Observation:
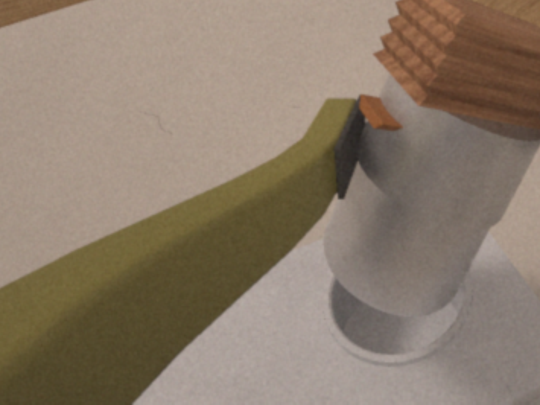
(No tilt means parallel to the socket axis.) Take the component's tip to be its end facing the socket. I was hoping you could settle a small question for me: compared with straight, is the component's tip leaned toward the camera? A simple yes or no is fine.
Yes
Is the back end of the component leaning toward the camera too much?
No
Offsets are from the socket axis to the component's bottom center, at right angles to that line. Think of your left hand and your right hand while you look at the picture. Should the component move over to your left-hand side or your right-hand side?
It should move over to the right-hand side.
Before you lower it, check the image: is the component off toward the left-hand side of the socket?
Yes
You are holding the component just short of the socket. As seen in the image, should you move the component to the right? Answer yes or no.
Yes
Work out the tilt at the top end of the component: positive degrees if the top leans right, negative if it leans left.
+27°
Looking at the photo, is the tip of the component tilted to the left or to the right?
To the left.
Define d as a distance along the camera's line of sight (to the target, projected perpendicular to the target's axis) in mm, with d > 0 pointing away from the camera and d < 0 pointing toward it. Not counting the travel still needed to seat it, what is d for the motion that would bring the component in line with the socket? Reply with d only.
6.0
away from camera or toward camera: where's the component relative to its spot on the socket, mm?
toward camera, 6.0 mm
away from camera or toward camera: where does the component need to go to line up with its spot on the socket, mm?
away from camera, 6.0 mm
